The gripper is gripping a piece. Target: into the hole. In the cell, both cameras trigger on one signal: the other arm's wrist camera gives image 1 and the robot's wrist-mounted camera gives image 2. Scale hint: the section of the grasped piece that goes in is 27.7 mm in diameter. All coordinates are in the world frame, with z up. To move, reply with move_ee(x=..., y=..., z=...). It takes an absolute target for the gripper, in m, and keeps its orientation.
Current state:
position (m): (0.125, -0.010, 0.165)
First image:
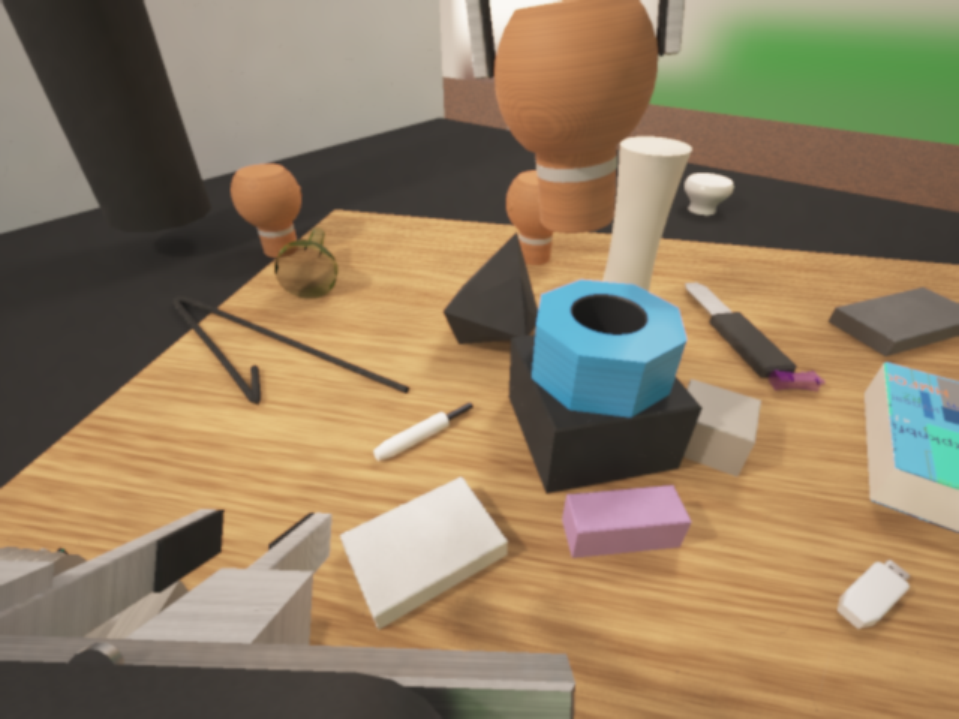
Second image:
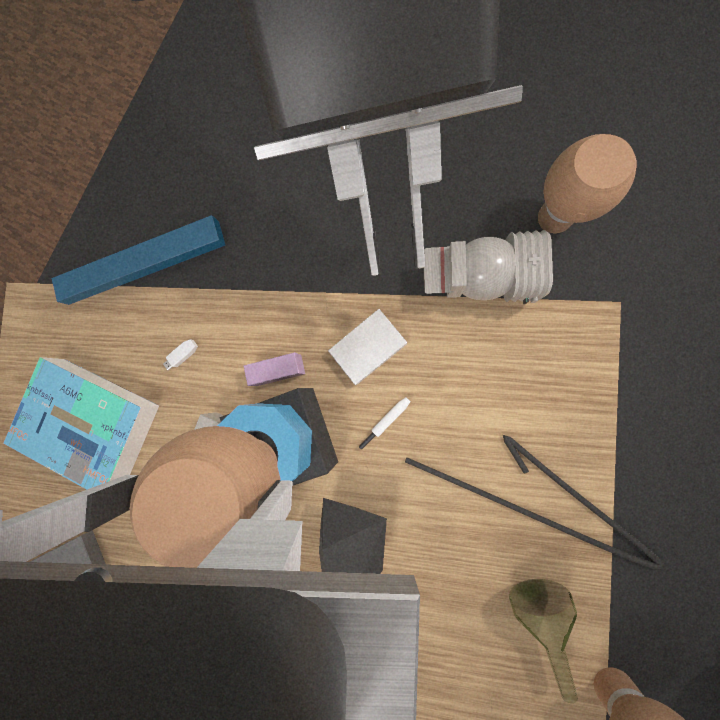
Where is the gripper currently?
(0.125, -0.010, 0.165)
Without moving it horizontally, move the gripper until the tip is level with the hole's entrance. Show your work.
Now at (0.125, -0.010, 0.165)
Move by (0.000, 0.000, -0.043)
x: 0.125 + 0.000 = 0.125
y: -0.010 + 0.000 = -0.010
z: 0.165 - 0.043 = 0.122
Answer: move_ee(x=0.125, y=-0.010, z=0.122)
